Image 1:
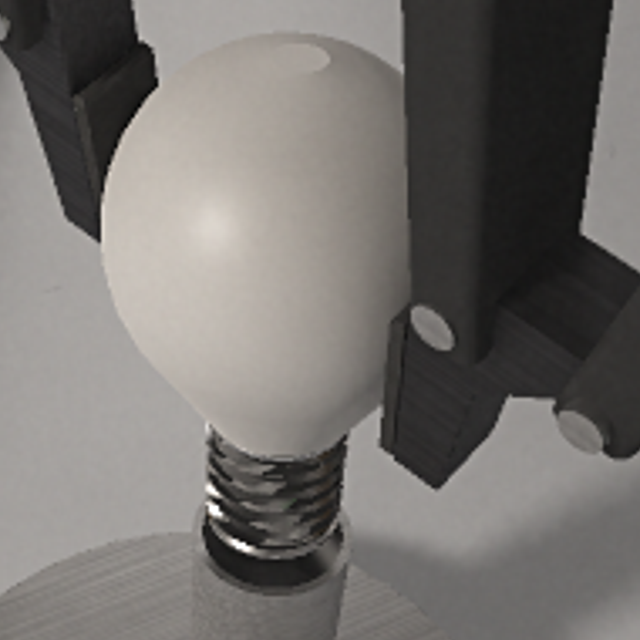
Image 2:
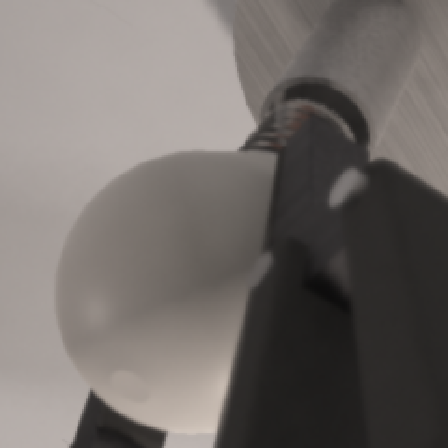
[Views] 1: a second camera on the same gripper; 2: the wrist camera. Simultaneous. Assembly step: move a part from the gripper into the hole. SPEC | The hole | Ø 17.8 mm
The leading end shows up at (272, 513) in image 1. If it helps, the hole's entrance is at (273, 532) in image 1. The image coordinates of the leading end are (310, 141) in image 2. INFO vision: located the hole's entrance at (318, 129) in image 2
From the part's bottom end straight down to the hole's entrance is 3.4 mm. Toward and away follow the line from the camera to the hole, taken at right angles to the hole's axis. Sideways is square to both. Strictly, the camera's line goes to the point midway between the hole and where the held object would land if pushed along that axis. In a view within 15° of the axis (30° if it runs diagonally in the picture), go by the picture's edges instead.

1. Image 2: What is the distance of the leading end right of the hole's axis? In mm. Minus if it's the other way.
-0.1

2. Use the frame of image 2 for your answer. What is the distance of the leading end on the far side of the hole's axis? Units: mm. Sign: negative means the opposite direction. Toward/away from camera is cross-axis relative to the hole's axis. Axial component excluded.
0.3

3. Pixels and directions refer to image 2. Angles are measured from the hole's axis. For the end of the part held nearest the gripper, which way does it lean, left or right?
left

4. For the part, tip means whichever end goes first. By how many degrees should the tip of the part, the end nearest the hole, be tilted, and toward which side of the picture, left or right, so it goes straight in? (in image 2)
4° to the left

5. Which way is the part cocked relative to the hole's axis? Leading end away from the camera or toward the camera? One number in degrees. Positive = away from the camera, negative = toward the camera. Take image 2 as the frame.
-4

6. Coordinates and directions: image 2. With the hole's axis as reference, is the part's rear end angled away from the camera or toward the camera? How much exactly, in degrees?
Away, 4°
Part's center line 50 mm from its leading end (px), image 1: (295, 139)
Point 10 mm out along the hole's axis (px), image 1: (278, 479)
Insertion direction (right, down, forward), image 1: [-0.09, 0.56, 0.83]
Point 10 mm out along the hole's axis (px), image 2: (299, 161)
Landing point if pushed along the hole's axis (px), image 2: (316, 130)
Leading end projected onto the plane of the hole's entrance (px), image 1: (271, 530)
